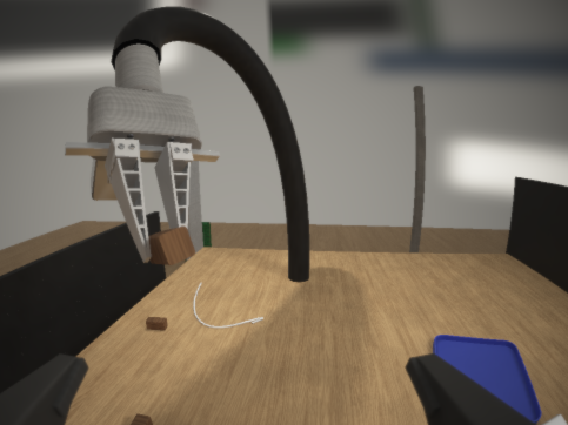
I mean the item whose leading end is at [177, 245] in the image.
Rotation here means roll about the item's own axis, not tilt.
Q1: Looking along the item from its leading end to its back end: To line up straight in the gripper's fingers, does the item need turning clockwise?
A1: Yes
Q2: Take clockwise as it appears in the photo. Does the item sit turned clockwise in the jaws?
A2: No
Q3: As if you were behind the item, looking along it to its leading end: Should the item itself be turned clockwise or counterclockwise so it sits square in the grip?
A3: Counterclockwise
